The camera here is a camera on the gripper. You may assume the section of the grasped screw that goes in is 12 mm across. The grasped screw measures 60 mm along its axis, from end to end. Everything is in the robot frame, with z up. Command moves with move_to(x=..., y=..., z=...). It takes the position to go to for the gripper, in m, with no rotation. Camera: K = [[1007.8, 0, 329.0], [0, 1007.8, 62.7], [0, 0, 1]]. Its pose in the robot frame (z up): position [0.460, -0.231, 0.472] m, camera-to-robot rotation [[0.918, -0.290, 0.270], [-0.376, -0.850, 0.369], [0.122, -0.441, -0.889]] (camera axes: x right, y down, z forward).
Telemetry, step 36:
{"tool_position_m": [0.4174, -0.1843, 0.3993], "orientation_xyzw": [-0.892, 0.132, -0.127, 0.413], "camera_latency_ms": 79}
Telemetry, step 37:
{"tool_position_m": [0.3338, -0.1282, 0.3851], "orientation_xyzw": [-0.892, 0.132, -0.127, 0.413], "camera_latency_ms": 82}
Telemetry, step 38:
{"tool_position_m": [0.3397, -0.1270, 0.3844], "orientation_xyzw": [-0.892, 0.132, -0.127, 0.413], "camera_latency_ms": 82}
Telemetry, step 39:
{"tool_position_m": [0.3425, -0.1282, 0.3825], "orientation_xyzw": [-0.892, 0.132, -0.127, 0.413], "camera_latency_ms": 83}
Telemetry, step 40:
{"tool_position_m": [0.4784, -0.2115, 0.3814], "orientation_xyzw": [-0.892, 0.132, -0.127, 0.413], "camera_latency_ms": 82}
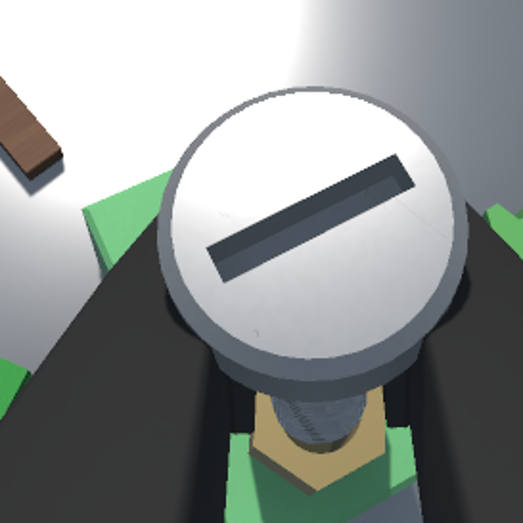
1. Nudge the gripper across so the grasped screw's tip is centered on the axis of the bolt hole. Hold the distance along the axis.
move_to(x=0.4831, y=-0.2105, z=0.3814)
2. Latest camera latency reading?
82 ms
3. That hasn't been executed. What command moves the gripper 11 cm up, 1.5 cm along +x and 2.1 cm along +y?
move_to(x=0.4934, y=-0.1905, z=0.4914)
